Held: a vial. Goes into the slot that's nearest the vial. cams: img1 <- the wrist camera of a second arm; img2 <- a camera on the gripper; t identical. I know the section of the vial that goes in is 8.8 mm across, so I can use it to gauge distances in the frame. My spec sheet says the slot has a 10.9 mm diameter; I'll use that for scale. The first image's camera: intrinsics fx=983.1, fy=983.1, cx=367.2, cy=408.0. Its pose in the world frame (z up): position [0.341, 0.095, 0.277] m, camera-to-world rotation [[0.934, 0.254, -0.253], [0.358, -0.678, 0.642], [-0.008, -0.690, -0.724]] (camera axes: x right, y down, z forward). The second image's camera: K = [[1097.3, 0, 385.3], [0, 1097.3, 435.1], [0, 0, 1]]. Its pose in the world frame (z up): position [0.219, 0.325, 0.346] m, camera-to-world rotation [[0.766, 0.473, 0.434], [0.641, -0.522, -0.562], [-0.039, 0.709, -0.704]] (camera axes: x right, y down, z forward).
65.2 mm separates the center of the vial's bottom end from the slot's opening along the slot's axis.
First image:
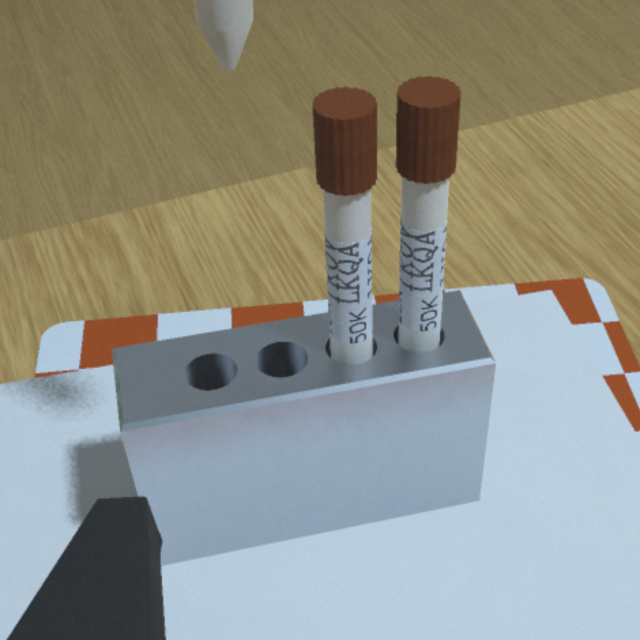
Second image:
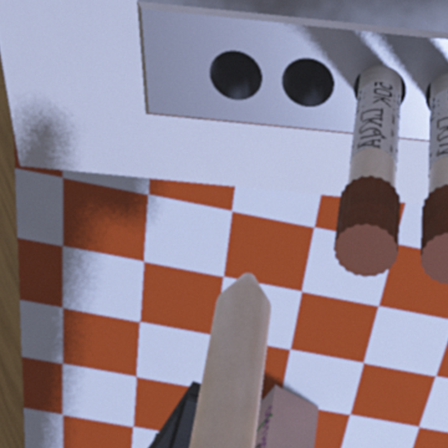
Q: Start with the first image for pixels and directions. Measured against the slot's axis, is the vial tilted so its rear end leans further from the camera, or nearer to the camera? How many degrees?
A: 2° further

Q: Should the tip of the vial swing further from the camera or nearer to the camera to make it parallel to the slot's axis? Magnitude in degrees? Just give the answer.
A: 2° further

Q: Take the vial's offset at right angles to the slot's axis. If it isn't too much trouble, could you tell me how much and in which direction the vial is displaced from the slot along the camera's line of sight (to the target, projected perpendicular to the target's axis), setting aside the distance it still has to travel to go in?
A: 1.3 mm toward the camera
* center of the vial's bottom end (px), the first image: [228, 67]
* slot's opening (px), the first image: [281, 359]
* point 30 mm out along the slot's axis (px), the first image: [270, 241]
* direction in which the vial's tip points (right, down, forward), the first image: [-0.02, 0.72, 0.70]
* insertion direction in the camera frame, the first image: [0.01, 0.69, 0.72]
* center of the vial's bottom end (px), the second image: [248, 278]
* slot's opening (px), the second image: [308, 82]
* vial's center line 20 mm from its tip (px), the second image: [236, 356]
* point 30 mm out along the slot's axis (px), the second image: [293, 160]
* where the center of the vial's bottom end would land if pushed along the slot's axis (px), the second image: [288, 85]
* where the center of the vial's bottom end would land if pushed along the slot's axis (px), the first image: [263, 365]

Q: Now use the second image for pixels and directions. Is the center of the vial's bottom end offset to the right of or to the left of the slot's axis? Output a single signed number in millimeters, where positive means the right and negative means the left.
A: -3.8

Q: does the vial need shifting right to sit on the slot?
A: yes
